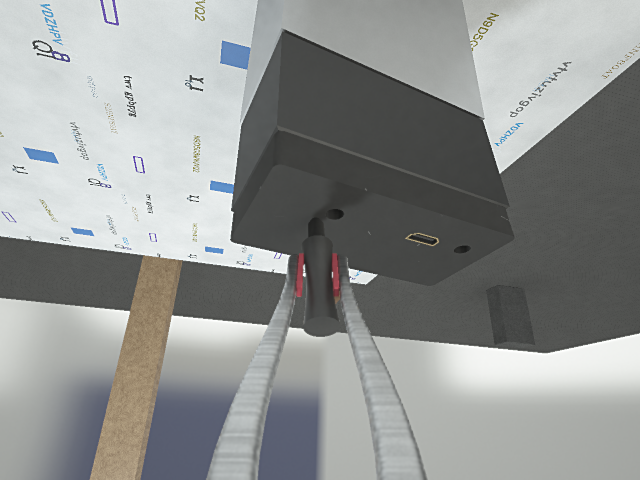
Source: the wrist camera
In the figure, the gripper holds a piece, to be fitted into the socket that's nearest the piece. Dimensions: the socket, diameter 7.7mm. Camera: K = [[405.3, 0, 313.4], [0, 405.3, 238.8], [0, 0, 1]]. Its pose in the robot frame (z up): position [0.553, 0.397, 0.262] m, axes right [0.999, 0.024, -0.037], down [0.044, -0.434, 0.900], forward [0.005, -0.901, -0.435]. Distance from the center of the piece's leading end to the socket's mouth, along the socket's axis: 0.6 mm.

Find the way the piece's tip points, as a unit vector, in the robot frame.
[-0.06, -0.32, -0.95]

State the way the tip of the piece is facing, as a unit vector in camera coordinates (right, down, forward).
[-0.04, -0.71, 0.70]

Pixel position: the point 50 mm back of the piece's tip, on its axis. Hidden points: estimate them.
(321, 324)

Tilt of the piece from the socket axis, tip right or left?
Left

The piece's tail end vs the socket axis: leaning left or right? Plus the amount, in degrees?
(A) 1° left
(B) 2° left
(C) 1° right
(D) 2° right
D

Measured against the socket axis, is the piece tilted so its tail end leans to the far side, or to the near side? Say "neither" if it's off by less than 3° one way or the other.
Near side

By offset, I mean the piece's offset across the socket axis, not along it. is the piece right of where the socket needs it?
no

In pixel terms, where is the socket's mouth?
(334, 214)

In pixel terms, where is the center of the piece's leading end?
(315, 221)

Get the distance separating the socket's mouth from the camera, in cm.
16.7 cm

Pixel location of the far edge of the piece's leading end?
(315, 224)

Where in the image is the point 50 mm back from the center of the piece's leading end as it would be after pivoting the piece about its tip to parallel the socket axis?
(316, 339)

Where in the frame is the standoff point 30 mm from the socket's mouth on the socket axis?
(337, 281)

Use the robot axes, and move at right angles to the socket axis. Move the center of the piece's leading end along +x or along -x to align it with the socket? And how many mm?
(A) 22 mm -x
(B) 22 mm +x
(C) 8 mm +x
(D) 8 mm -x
C

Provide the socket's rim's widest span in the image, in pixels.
19 px

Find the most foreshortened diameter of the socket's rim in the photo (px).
10 px

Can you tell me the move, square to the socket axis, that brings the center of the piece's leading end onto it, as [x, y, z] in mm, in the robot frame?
[7.7, 4.2, -0.7]

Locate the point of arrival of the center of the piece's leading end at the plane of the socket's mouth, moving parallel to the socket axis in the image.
(315, 220)

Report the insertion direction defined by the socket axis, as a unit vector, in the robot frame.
[-0.04, -0.09, -1.00]

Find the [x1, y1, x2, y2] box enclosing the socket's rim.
[325, 209, 344, 219]

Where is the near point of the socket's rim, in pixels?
(334, 209)

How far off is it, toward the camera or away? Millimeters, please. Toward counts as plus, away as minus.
-4 mm

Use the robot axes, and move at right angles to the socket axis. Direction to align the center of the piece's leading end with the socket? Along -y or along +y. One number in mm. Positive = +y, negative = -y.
4
